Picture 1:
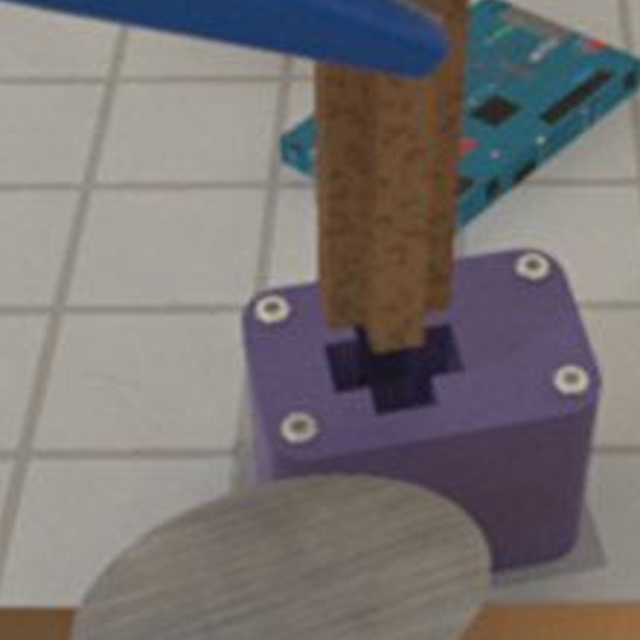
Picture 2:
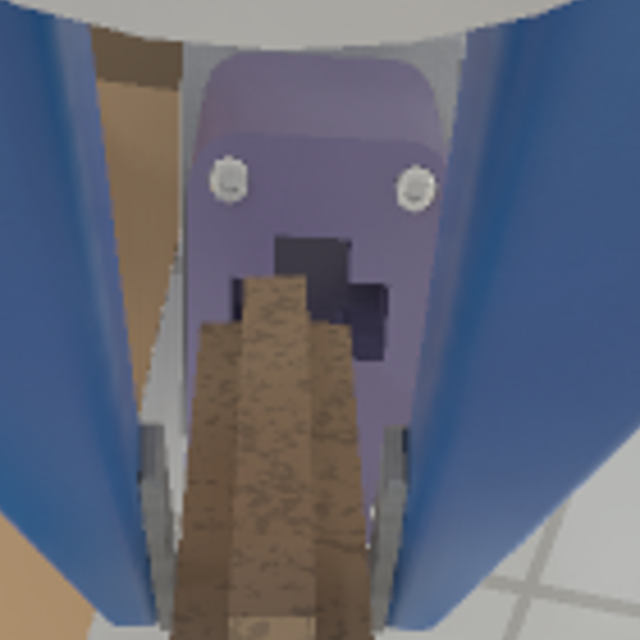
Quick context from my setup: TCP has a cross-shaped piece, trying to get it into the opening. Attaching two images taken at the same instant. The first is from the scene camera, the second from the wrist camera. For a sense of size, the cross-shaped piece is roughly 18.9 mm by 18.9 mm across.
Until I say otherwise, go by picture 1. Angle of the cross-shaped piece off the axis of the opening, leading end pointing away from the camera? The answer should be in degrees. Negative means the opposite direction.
-1

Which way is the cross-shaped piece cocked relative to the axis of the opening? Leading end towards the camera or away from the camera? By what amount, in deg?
1° towards

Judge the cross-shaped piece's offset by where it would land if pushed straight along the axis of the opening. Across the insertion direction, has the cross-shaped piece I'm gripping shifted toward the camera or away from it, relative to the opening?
It has shifted toward the camera.

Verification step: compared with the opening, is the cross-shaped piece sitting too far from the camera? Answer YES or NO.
NO

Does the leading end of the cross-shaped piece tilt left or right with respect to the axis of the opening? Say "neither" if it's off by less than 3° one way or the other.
neither

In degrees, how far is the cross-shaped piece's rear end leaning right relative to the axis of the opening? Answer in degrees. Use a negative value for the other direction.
1
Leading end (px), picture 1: [383, 301]
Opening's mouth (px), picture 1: [393, 357]
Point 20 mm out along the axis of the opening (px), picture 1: [394, 279]
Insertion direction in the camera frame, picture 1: [-0.03, 0.62, 0.78]
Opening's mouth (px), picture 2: [309, 320]
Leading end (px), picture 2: [274, 353]
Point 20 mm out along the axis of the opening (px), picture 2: [309, 372]
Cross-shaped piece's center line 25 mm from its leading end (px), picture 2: [274, 432]
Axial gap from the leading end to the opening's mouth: 20.9 mm
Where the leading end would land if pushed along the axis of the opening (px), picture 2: [276, 298]
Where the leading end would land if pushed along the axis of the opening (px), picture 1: [383, 382]

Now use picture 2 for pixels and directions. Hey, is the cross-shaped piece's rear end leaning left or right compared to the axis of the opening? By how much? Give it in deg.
0°
